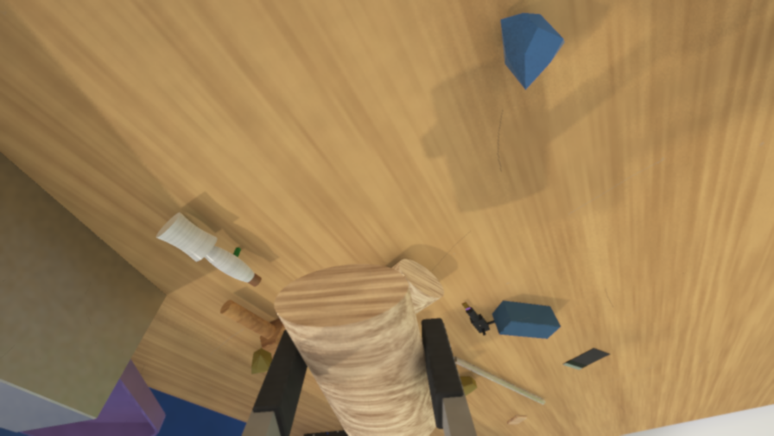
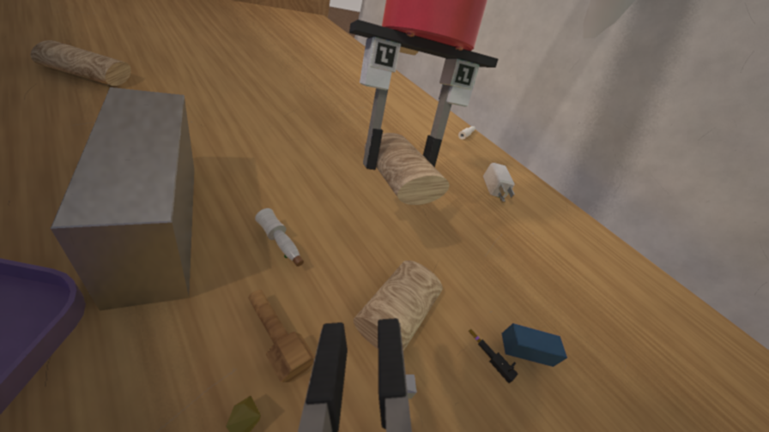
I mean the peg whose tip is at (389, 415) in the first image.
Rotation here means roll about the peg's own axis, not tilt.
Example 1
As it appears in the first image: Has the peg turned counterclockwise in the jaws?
no
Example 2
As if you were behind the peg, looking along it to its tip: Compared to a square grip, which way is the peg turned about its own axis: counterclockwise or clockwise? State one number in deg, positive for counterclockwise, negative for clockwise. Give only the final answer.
-8
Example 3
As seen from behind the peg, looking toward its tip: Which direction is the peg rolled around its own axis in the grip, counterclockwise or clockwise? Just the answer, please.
clockwise
